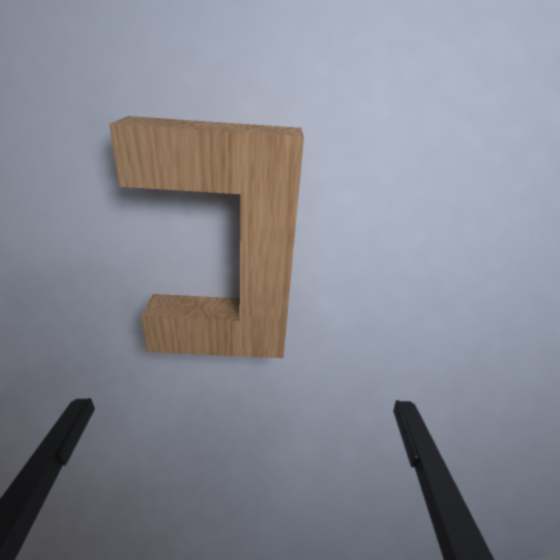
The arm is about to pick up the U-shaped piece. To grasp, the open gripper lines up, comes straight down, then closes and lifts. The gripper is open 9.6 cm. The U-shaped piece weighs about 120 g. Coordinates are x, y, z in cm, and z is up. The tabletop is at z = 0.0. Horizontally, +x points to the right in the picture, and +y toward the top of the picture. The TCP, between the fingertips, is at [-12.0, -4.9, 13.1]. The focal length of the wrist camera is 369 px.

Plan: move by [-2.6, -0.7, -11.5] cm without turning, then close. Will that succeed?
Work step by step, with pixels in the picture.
Open fingertips: [136, 254] and [298, 255]
Their height above the table: 1.5 cm
Way in: clear.
The fingers overlap it by 1.0 cm from their tips.
Width at the pads: 2.9 cm
Once gripped, the pads press on it head-on.
Weight: about 120 g
Center of mass: [231, 253], 2.2 cm horizontally from the middle of where it's gripped
The pads can hold that.
Answer: Yes
